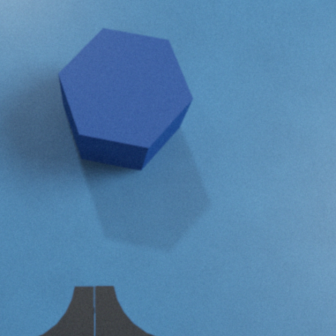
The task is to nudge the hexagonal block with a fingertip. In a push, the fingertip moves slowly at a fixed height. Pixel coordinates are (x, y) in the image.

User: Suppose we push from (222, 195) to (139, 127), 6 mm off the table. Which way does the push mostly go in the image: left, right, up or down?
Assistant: left

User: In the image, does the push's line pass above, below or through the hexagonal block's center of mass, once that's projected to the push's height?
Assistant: Through it

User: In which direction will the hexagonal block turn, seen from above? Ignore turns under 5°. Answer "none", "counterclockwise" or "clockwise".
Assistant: none
